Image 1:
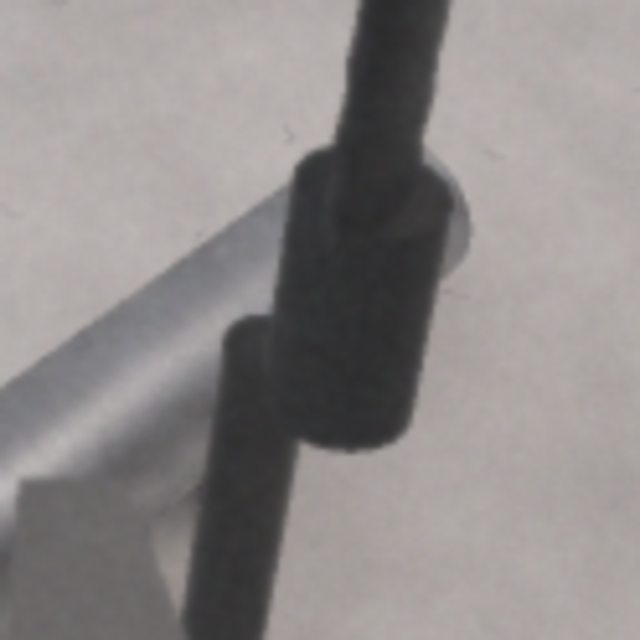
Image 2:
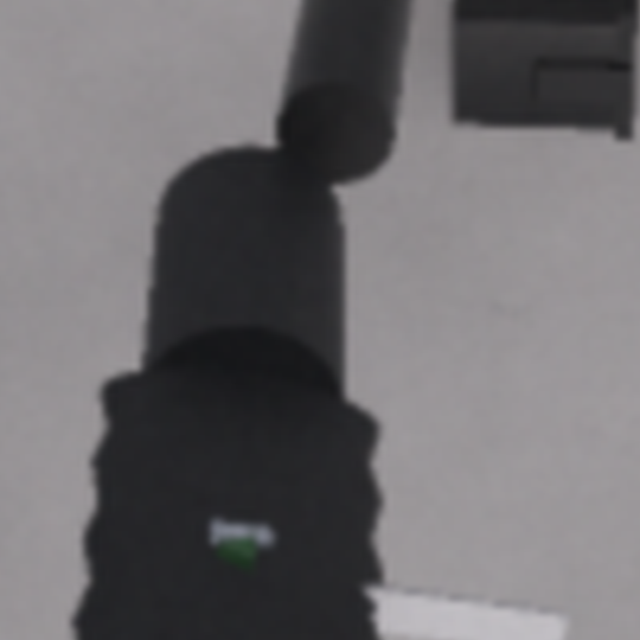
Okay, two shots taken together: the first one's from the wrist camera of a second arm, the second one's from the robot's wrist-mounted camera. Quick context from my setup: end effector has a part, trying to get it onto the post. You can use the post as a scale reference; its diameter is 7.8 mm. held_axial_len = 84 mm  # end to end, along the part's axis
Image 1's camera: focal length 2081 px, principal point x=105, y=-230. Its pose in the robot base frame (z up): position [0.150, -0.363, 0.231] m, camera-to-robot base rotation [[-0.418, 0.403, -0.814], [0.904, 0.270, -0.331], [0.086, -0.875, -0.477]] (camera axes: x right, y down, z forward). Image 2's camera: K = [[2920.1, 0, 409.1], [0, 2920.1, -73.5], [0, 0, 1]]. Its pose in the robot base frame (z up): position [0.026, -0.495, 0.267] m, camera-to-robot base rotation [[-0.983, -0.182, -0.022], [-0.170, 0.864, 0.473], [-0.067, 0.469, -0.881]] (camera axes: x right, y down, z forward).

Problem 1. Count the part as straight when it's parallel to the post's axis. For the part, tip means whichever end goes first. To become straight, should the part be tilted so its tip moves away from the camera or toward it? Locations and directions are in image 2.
It should be tilted so its tip moves toward the camera.
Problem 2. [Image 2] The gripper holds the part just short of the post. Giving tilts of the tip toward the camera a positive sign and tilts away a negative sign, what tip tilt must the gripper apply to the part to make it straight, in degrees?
+2°
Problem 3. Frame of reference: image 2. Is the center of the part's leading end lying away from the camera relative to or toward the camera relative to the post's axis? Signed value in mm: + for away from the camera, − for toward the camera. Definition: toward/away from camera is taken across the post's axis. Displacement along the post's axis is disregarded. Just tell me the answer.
7.1
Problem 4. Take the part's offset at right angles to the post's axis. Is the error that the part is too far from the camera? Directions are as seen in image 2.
Yes
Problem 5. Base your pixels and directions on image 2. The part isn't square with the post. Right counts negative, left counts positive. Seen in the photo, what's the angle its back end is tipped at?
-5°
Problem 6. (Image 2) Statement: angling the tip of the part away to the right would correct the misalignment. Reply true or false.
true
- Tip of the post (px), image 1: x=269, y=347
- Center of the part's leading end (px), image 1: x=335, y=401
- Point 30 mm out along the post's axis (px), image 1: x=319, y=50
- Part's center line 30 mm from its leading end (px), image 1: x=392, y=75
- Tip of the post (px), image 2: x=335, y=133
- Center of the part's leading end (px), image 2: x=249, y=223
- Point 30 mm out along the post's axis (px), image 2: x=285, y=424
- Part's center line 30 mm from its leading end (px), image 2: x=236, y=519
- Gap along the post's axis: 1.3 mm
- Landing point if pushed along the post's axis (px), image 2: x=252, y=211
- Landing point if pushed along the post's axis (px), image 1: x=333, y=413
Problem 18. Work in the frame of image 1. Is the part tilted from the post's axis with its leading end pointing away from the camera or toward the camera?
Toward
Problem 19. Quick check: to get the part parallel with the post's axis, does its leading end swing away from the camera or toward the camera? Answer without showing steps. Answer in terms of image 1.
Away
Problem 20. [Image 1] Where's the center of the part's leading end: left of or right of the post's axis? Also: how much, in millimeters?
Right, 5.9 mm
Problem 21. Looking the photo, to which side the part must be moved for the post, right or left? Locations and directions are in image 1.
Left
